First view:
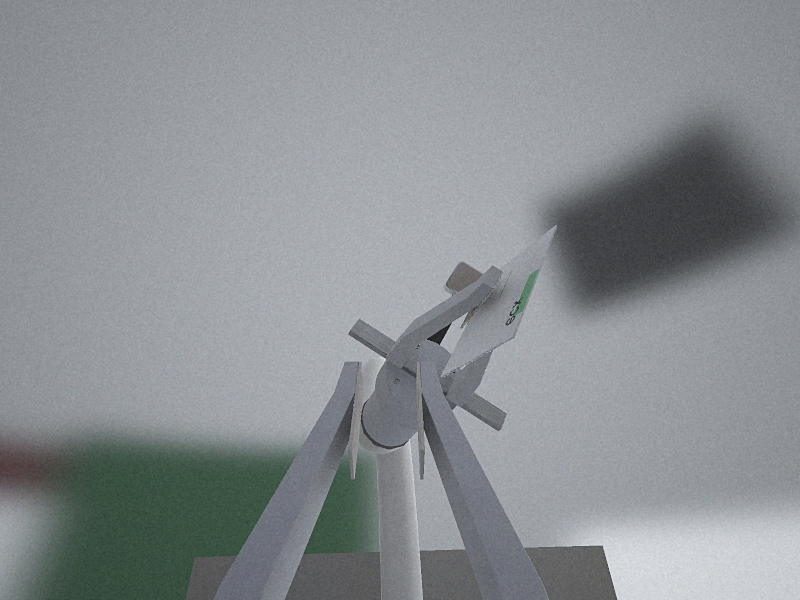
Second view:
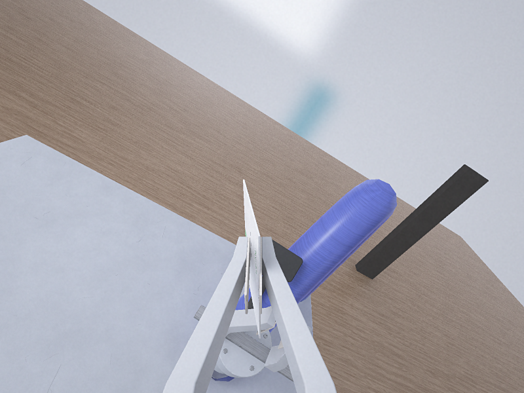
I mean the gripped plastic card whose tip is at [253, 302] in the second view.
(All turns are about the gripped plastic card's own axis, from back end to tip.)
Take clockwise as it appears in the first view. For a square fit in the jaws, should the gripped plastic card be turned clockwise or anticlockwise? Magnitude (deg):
11 deg anticlockwise

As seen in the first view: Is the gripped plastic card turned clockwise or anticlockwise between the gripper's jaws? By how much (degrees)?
11 deg clockwise

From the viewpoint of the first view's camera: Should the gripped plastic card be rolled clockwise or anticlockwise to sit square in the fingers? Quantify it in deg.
11 deg anticlockwise

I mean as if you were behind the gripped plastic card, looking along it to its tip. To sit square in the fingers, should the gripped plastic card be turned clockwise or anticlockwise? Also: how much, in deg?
11 deg clockwise
